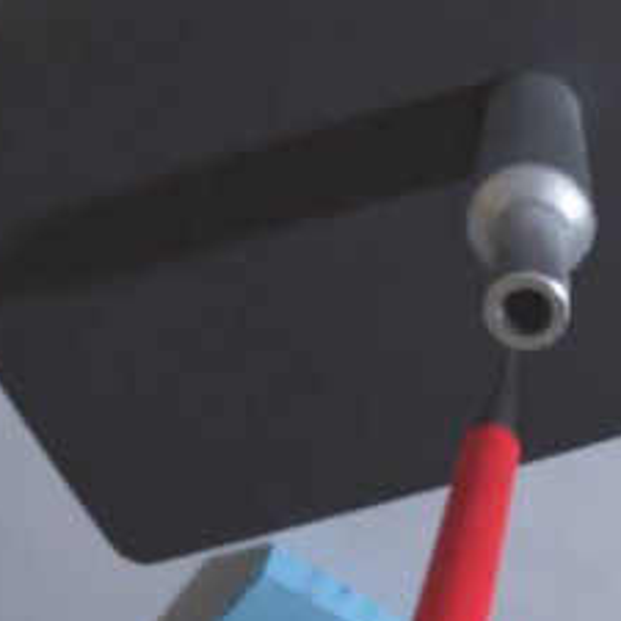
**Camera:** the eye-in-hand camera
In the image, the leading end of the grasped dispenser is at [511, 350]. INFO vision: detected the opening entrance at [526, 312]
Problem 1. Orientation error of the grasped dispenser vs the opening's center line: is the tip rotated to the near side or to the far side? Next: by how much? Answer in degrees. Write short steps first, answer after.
If it were straight, the grasped dispenser would be seen about 29° from end-on
It's seen about 24° from end-on
Its tail end leans 29 - 24 = 5° to the near side, so its tip points to the far side
Final answer: Far side, 5 degrees

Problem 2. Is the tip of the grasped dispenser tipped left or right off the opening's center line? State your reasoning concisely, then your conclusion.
Tip at [511, 350]
50 mm back along its center line: [468, 546]
If it were straight, that would be at [490, 585]
The difference has a component of 25.1 px left
At about 9.85 px/mm, that's 25.1 / 9.85 = 2.5 mm
Its tail end leans asin(2.5 / 50) = 3° that way, so its tip points right
Final answer: Right
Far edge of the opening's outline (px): [524, 337]
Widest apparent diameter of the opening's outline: 56 px
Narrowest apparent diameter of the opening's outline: 50 px
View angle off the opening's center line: 27 degrees
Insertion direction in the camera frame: [0.18, -0.54, 0.83]
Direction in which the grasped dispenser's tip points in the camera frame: [0.23, -0.45, 0.86]
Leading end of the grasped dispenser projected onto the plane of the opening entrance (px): [514, 318]
